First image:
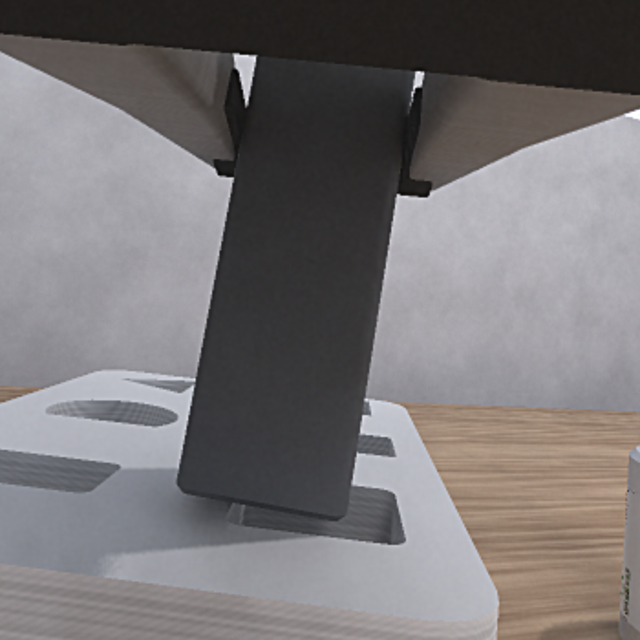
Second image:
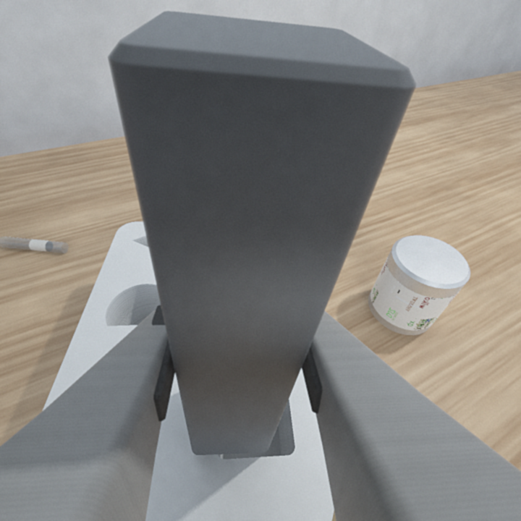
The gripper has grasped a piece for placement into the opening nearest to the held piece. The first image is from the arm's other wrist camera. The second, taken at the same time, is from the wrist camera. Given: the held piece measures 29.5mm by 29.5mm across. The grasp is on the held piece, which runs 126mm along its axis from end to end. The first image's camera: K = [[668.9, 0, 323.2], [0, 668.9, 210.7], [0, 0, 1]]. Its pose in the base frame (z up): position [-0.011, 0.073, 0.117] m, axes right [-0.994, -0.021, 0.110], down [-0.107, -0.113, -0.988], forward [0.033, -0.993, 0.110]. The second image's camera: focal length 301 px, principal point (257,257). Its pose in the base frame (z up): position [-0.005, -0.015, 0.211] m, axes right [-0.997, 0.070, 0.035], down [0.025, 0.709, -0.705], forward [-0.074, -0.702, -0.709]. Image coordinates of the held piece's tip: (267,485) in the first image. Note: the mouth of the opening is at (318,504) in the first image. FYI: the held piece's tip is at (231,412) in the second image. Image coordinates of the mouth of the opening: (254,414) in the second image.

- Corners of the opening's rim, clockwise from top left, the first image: (248,472), (394,490), (407,547), (221,523)
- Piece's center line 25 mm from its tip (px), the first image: (291,351)

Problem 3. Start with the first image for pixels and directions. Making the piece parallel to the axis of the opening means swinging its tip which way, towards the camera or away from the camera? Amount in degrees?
1 degree away

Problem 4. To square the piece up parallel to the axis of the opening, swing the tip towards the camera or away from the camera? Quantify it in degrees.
1 degree away

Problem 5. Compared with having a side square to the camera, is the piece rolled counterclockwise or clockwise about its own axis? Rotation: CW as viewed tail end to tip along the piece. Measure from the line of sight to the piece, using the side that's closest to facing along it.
Clockwise
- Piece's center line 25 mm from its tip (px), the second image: (233,386)

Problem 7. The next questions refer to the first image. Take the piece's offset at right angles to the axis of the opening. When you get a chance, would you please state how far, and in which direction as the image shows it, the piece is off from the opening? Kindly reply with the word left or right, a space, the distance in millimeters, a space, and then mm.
left 10 mm

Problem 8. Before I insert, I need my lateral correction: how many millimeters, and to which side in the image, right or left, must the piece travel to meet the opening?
10 mm, right

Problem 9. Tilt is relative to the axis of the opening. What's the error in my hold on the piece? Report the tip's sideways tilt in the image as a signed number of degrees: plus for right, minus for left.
-3°
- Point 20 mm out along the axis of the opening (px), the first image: (329,394)
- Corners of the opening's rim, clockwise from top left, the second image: (218,379), (286,376), (296,455), (216,459)
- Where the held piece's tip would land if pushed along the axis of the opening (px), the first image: (266,497)
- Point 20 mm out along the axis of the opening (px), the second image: (256,396)
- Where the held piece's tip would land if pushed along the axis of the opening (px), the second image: (231,414)
